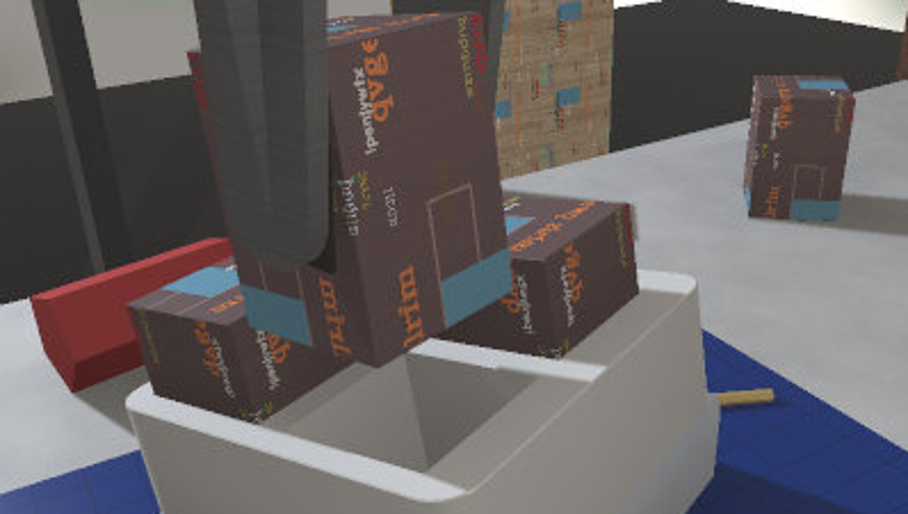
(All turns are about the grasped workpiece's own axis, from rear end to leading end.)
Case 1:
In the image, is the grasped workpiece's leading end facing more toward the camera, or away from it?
away
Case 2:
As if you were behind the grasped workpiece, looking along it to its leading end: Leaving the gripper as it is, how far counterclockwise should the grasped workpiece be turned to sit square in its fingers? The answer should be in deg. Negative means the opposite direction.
4
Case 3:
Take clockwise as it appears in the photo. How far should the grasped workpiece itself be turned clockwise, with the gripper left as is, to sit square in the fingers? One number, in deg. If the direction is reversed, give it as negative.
-4
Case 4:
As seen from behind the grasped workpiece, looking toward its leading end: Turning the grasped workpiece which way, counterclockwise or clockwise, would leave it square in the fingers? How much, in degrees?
counterclockwise, 4°
